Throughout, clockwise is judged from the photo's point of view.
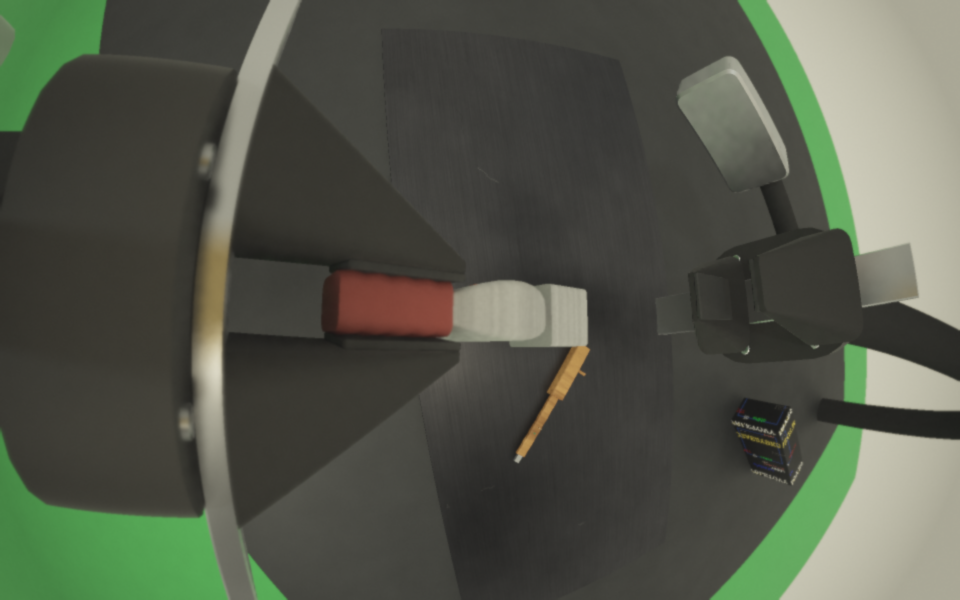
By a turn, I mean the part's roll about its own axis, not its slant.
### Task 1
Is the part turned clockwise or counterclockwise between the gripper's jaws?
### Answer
counterclockwise

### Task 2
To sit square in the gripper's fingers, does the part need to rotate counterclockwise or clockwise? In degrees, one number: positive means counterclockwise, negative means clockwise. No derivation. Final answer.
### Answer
-6
